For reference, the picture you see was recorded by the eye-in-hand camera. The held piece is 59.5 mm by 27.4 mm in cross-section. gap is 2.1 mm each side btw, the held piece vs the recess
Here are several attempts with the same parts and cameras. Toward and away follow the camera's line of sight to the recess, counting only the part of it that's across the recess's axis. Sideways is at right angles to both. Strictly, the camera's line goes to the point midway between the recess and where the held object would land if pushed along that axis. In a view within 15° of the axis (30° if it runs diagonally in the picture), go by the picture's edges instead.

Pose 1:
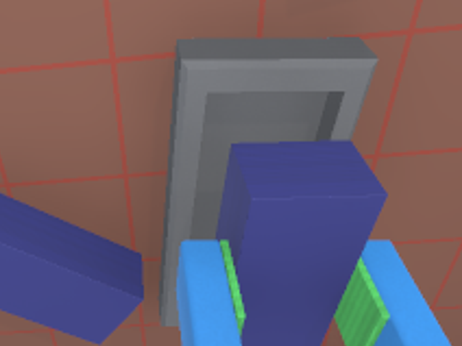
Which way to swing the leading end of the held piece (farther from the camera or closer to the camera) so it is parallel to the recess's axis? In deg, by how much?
1.7° farther
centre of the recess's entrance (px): [252, 199]
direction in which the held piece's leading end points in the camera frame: [-0.03, -0.66, 0.75]

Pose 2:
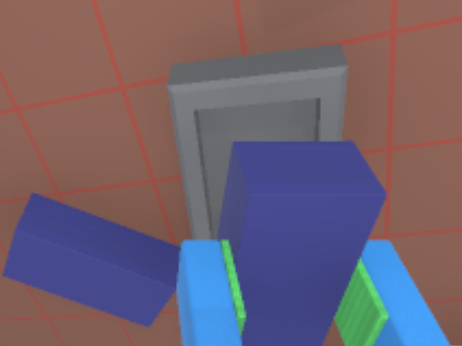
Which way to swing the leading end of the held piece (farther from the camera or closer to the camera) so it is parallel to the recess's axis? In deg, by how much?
0.3° closer
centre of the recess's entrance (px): [259, 197]
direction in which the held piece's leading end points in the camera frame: [0.01, -0.65, 0.76]

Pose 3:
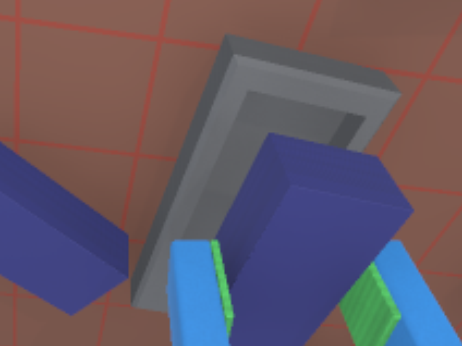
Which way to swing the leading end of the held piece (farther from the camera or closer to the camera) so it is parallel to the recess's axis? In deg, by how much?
0.9° closer
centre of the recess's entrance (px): [255, 200]
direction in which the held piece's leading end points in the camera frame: [0.01, -0.65, 0.76]

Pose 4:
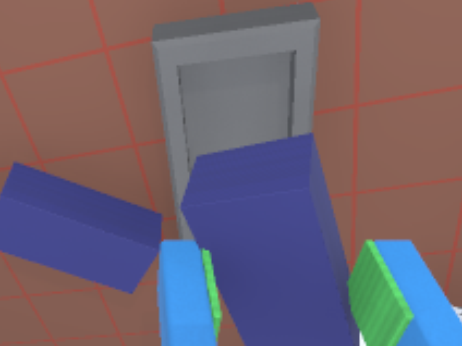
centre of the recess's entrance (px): [238, 154]
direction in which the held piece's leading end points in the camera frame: [0.31, -0.66, 0.69]

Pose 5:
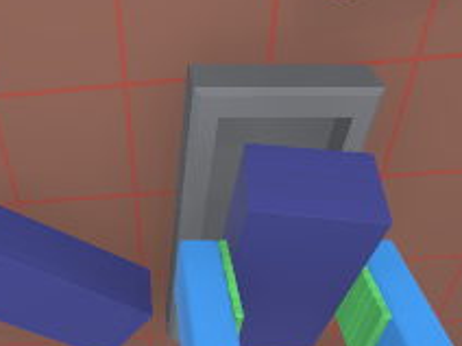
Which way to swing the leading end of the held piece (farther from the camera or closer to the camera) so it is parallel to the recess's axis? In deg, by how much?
5.5° farther
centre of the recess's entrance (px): [261, 219]
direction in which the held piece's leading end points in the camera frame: [0.14, -0.76, 0.64]

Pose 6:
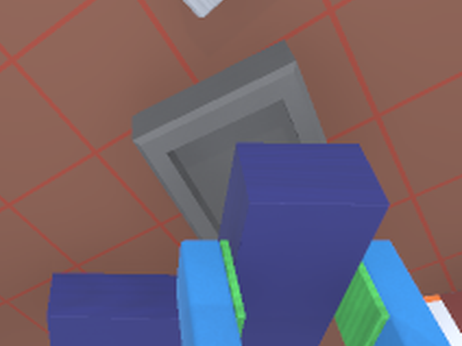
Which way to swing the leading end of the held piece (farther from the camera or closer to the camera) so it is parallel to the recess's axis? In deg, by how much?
2.1° farther
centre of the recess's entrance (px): [265, 209]
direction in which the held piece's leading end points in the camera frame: [0.04, -0.70, 0.71]

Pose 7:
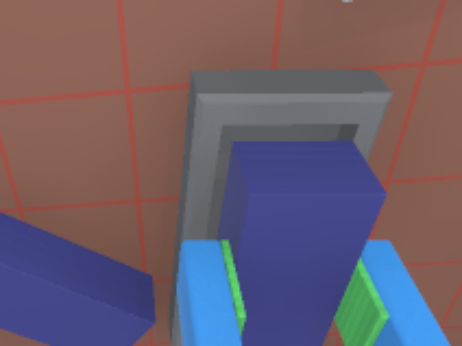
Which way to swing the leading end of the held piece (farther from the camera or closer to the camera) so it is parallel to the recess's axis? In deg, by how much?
0.1° closer
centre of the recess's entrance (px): [265, 226]
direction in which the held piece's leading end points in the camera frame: [0.01, -0.65, 0.76]
